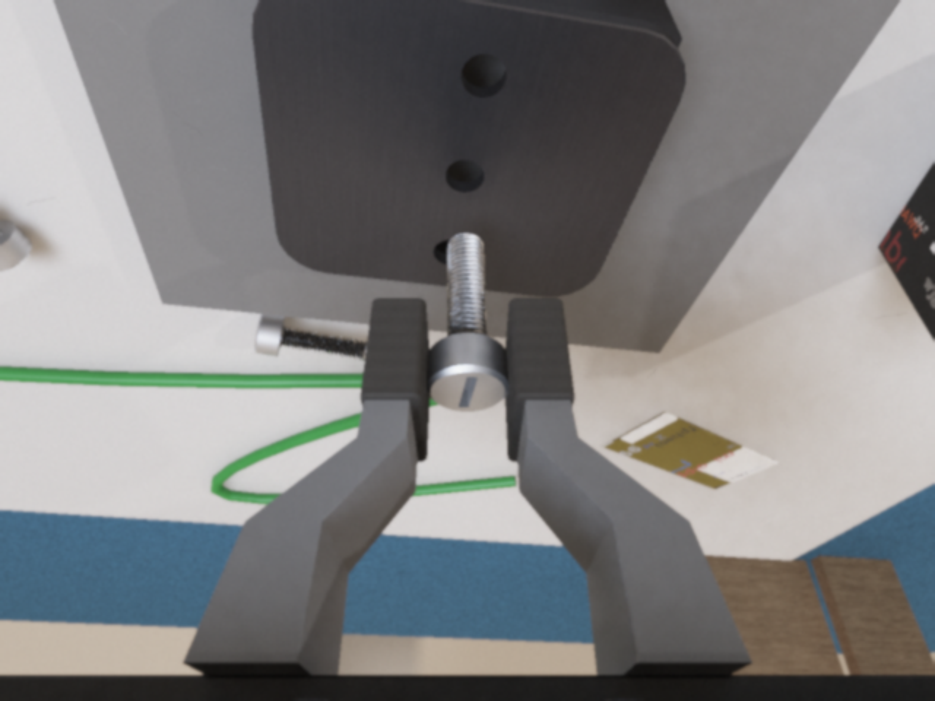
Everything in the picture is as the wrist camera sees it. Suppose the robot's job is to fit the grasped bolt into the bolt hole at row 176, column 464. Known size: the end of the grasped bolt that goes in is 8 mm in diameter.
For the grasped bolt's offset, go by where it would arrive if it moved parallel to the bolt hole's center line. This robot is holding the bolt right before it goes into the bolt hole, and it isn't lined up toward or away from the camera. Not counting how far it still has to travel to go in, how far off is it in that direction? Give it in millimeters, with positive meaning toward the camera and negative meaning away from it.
-9.4 mm
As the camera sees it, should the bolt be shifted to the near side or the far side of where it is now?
the near side
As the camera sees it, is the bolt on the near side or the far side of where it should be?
the far side
